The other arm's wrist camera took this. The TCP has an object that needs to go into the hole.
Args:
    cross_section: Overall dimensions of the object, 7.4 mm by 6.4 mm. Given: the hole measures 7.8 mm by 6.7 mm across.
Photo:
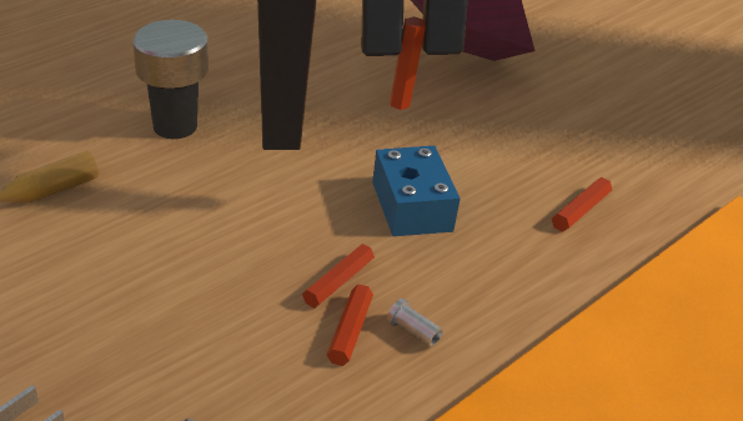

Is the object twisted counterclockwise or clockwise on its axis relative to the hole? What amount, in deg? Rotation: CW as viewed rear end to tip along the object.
Clockwise, 10°
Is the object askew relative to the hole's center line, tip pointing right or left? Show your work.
Tip at (399, 104)
30 mm back along its center line: (414, 25)
If it were straight, that would be at (410, 24)
The difference has a component of 4.5 px right
At about 3.16 px/mm, that's 4.5 / 3.16 = 1.4 mm
Its rear end leans asin(1.4 / 30) = 3° that way, so its tip points left
Answer: Left
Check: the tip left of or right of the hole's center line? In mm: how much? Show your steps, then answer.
Tip at (399, 104), hole at (409, 173)
Gap along the axis ≈ 29.7 mm
Pushed straight in, it lands at (390, 173)
Its miss has a component of 18.5 px left
Scale that way ≈ 2.79 px/mm
Offset = 18.5 / 2.79 = 6.6 mm
Answer: Left, 6.6 mm
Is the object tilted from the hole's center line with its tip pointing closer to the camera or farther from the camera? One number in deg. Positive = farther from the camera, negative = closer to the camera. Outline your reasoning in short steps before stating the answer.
If it were straight, the object would be seen about 58° from end-on
It's seen about 57° from end-on
Its rear end leans 58 - 57 = 1° closer to the camera, so its tip points farther from the camera
Answer: +1
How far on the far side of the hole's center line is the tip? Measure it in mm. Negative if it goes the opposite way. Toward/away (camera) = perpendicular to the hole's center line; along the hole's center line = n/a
-1.8
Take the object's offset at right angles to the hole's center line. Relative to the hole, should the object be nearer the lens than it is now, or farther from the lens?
Farther
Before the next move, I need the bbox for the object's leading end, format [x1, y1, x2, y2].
[390, 98, 409, 109]
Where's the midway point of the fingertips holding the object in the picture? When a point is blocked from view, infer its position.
(411, 52)
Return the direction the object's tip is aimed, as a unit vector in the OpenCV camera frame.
[-0.03, 0.73, 0.68]
